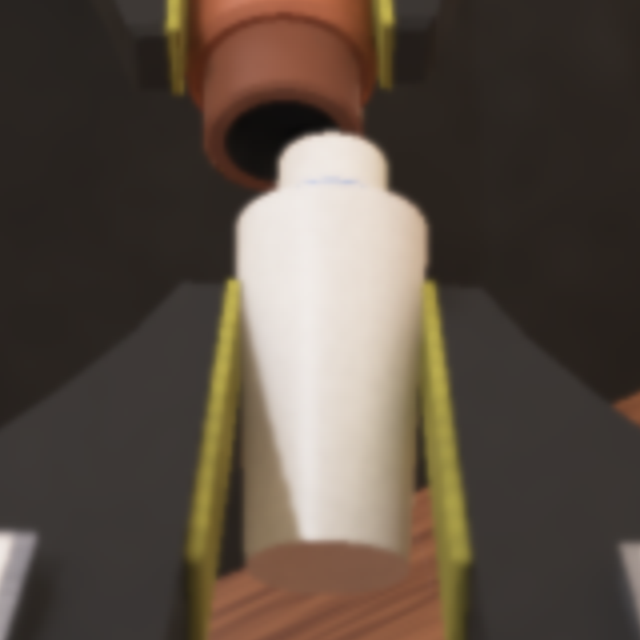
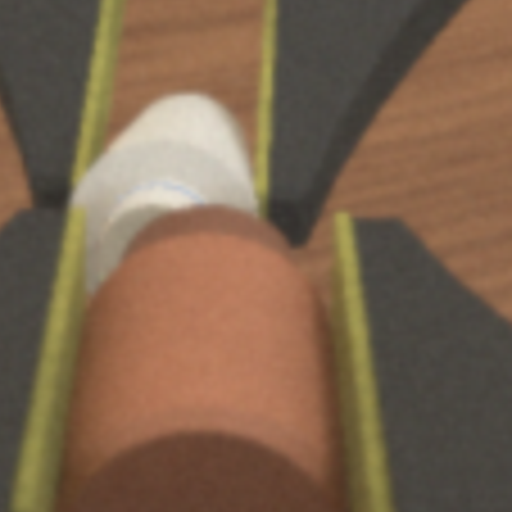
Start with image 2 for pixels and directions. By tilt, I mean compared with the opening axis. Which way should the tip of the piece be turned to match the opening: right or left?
Right
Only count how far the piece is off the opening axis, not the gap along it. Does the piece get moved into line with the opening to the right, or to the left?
right
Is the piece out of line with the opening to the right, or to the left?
left
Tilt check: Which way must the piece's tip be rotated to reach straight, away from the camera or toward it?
The tip must be rotated 10.7° away from the camera.
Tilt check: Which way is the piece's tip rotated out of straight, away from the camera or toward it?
The tip is rotated 10.7° toward the camera.
